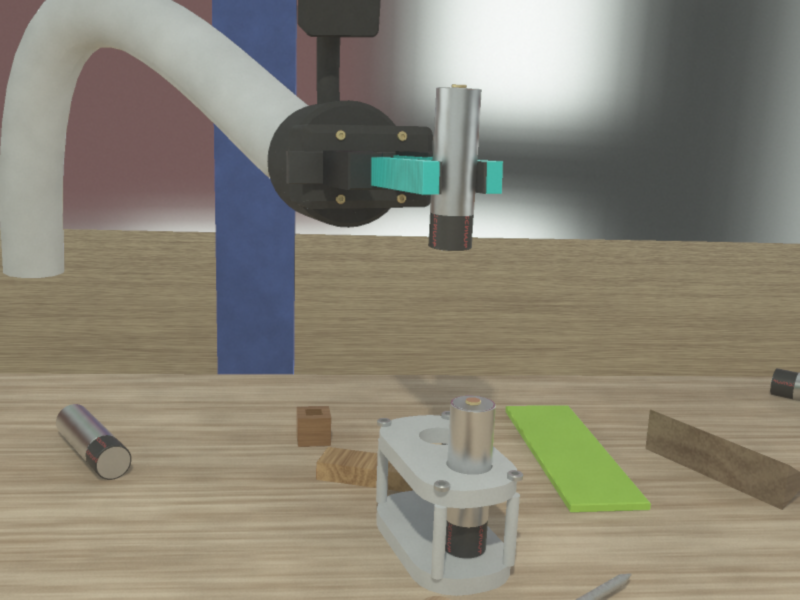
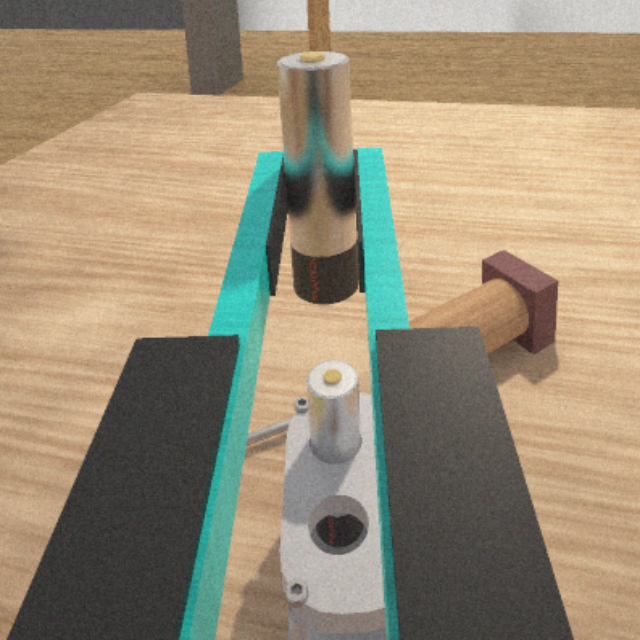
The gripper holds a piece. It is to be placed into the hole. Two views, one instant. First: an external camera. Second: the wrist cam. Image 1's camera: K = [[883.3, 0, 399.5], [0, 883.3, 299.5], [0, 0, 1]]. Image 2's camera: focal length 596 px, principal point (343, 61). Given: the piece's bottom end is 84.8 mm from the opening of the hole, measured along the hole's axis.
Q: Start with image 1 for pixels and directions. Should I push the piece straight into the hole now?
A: Yes. It's lined up and straight, so slide it straight in.
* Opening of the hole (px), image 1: (440, 436)
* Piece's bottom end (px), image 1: (449, 247)
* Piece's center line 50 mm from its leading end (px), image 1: (456, 125)
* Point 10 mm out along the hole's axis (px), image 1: (441, 414)
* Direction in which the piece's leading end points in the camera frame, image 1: [-0.04, 0.97, 0.24]
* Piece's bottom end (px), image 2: (326, 284)
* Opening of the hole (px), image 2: (338, 523)
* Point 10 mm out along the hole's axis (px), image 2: (337, 498)
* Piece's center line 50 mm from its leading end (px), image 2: (316, 115)
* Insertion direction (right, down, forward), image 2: [0.04, 0.97, 0.24]
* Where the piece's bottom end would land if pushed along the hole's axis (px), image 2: (338, 523)
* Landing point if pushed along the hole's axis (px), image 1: (440, 436)
